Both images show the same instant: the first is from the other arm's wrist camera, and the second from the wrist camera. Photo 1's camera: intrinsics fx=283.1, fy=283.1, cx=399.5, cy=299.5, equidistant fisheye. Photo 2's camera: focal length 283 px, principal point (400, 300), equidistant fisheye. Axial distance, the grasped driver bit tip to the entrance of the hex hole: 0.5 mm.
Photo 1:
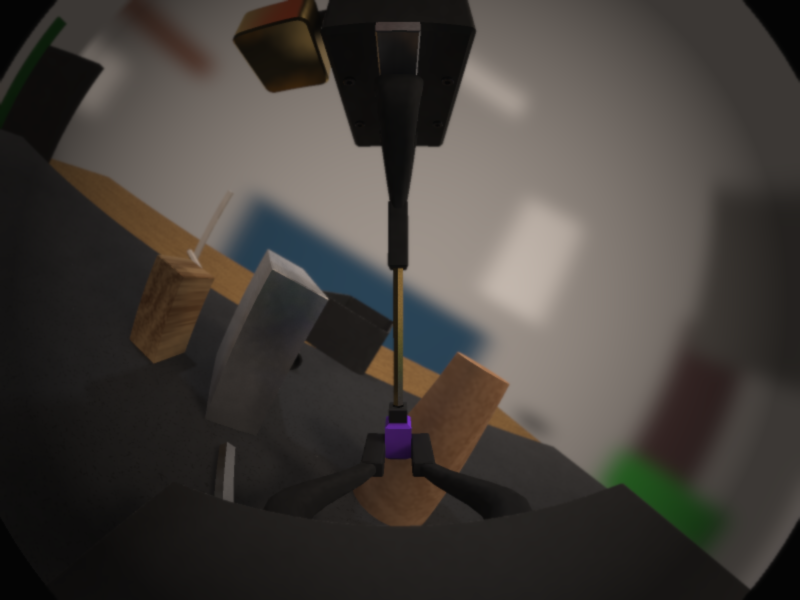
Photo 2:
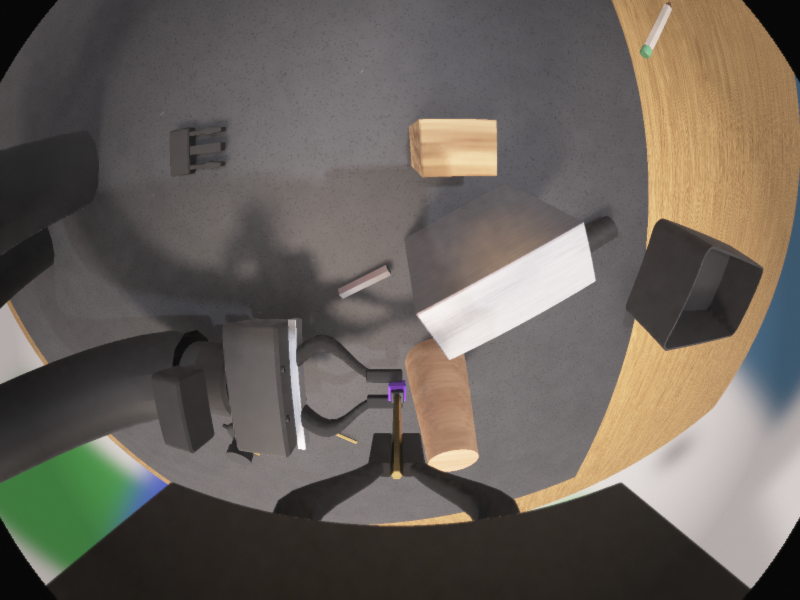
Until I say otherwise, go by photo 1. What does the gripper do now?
It's lined up and straight, so guide it straight in.
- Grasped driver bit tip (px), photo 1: (398, 404)
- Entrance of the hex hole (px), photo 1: (398, 405)
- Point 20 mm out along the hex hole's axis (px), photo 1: (398, 358)
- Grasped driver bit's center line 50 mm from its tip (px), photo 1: (398, 278)
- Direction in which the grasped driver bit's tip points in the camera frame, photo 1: [0.00, 1.00, 0.03]
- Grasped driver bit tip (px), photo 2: (397, 398)
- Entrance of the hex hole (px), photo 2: (397, 397)
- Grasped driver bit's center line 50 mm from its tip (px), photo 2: (396, 435)
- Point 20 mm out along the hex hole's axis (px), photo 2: (397, 410)
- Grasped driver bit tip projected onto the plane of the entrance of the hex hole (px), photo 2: (397, 398)
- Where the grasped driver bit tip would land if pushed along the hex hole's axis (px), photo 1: (398, 405)
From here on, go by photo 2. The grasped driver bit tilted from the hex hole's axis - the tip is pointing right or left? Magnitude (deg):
Right, 0.1°
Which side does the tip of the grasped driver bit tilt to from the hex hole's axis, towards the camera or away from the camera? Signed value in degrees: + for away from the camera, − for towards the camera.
-0.1
